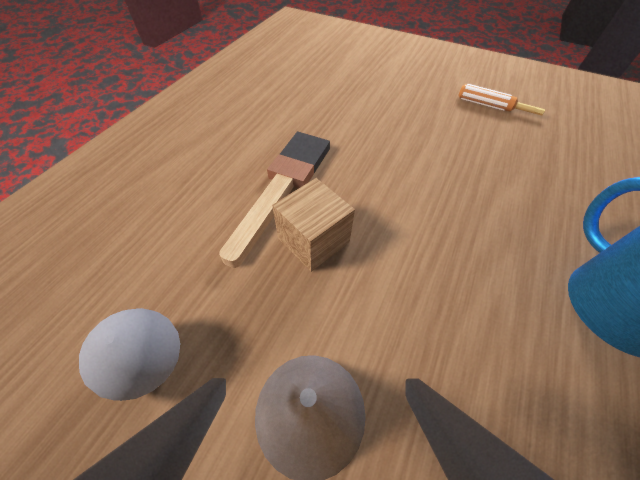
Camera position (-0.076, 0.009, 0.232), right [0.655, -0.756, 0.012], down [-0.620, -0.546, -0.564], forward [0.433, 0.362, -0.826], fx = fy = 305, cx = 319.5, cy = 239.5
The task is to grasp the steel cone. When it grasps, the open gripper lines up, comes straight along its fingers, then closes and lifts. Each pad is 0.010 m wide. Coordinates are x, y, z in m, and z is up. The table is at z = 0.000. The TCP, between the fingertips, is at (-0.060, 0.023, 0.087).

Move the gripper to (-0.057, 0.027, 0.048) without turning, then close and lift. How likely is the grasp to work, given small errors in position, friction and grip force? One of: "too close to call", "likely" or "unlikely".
too close to call

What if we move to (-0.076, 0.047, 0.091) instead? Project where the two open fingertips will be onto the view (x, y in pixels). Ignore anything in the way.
(157, 377) and (340, 377)

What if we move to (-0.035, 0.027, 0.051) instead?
(271, 357) and (407, 358)
